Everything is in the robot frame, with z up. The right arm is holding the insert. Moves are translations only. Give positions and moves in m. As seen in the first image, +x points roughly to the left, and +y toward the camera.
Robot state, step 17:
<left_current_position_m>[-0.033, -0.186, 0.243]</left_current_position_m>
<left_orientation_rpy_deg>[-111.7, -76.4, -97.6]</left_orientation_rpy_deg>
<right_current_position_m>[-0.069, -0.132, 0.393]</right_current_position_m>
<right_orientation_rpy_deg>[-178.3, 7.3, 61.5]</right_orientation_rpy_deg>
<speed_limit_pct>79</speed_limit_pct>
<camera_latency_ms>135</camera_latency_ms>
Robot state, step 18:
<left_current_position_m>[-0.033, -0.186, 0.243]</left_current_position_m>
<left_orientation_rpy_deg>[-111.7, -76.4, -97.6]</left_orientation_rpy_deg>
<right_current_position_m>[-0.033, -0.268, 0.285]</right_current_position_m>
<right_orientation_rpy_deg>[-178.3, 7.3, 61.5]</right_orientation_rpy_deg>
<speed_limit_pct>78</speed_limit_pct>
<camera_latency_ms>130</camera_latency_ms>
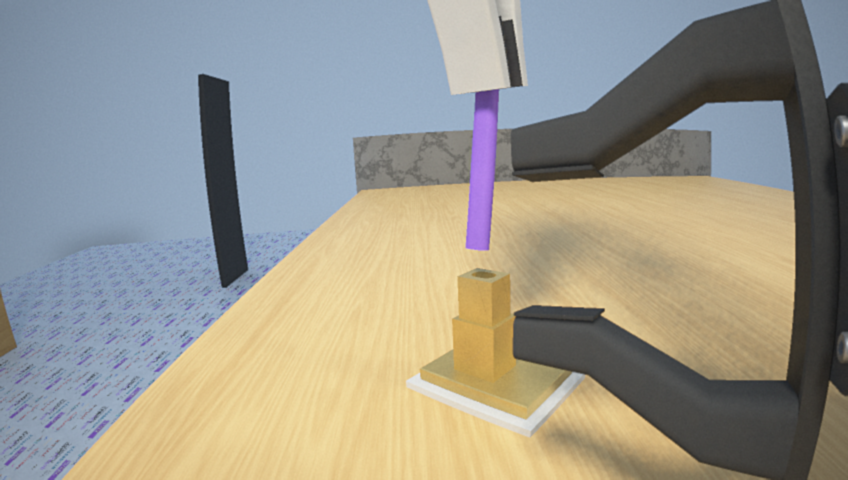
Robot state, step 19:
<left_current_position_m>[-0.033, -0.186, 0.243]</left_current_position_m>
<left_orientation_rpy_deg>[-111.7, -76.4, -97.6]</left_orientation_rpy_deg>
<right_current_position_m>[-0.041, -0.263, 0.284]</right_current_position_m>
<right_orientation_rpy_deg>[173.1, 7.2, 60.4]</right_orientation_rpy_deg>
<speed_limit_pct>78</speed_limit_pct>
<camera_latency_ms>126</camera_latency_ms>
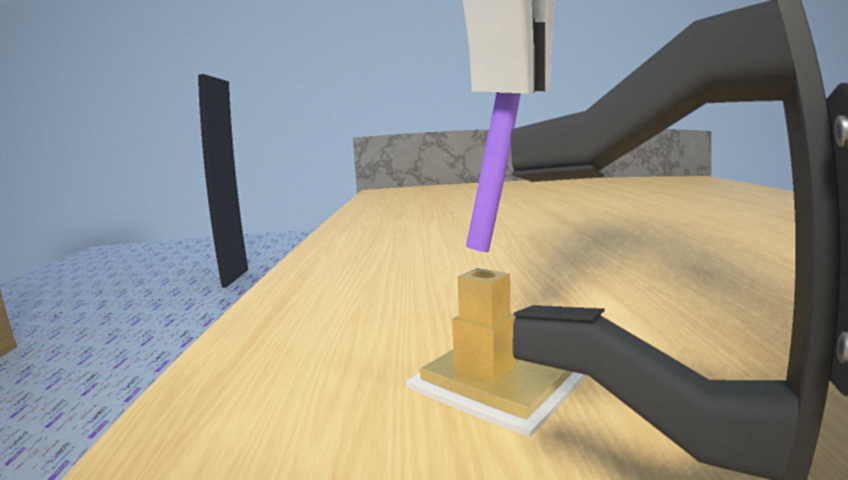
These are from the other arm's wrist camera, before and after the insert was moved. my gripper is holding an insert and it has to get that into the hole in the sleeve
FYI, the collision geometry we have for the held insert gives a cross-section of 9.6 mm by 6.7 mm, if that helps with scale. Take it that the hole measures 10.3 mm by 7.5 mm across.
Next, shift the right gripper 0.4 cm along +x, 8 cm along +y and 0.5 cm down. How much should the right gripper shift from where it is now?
[0.004, 0.080, -0.005]
